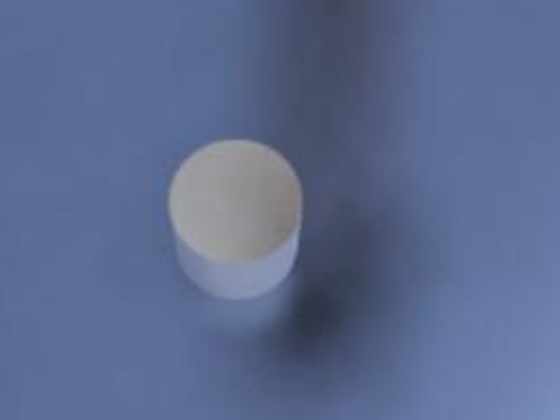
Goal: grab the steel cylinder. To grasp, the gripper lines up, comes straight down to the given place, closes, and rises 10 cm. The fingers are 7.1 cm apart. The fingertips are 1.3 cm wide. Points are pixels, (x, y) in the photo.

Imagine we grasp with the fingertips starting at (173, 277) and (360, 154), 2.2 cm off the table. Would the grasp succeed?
Yes
